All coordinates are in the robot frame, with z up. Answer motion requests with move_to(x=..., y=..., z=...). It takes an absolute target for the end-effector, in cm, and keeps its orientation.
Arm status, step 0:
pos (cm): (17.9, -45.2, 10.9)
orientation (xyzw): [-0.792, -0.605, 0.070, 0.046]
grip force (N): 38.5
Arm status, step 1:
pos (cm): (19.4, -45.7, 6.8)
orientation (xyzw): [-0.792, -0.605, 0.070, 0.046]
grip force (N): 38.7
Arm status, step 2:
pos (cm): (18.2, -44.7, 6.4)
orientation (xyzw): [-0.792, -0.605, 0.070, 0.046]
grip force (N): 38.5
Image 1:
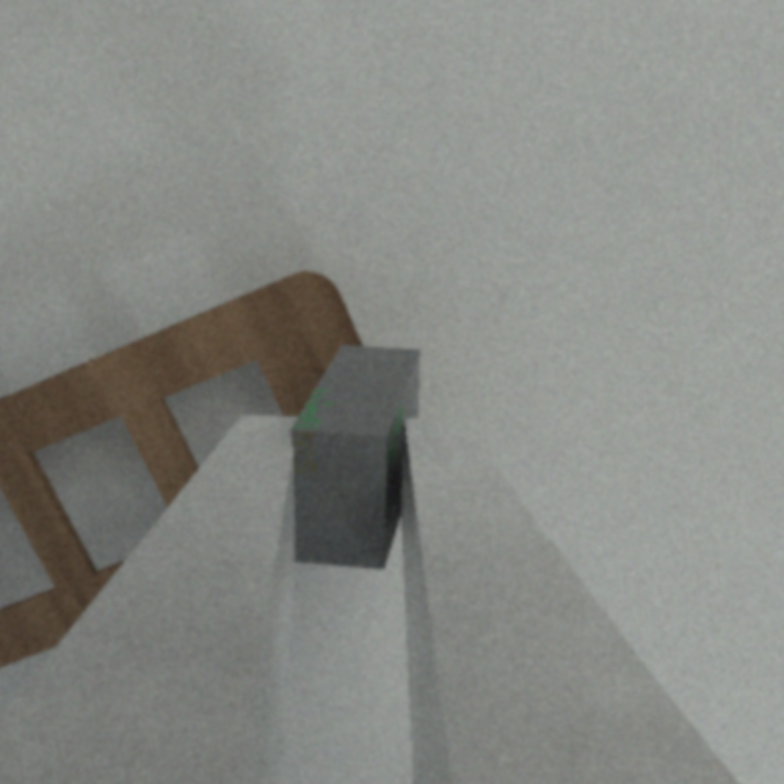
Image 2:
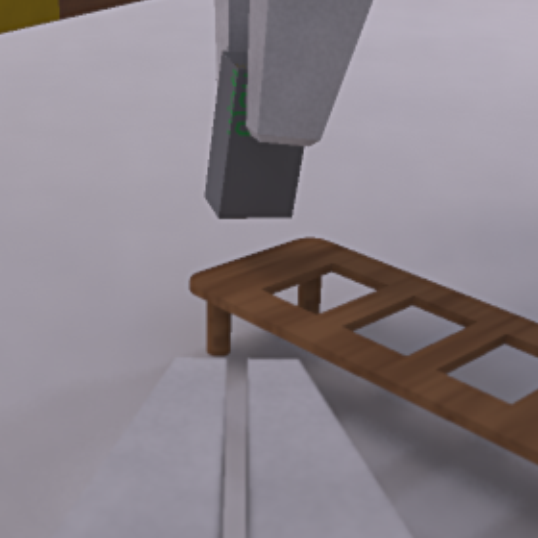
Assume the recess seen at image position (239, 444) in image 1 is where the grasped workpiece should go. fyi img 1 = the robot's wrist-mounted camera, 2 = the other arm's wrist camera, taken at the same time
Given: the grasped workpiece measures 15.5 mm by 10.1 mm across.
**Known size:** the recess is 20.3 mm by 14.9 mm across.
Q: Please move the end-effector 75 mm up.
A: move_to(x=18.2, y=-44.7, z=13.9)
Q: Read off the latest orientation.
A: [-0.792, -0.605, 0.070, 0.046]
